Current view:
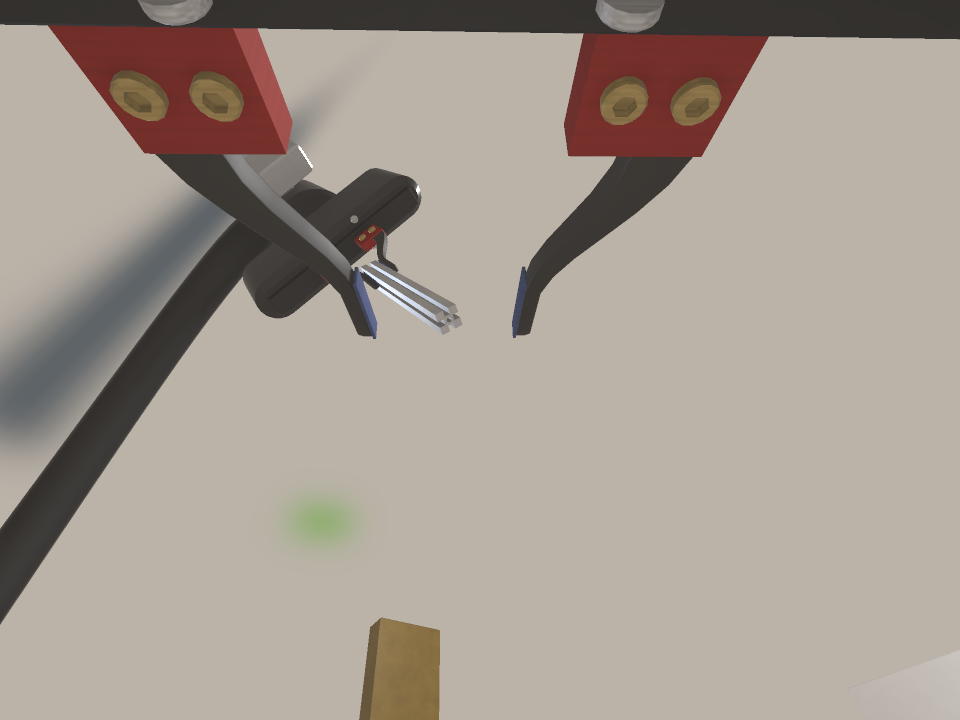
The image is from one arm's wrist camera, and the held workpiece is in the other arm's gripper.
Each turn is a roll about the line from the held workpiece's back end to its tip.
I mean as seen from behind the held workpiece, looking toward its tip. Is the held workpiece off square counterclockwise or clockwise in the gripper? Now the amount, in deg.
Counterclockwise, 14.8°
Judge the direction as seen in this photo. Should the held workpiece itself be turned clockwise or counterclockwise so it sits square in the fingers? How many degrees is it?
Counterclockwise, 14.8°
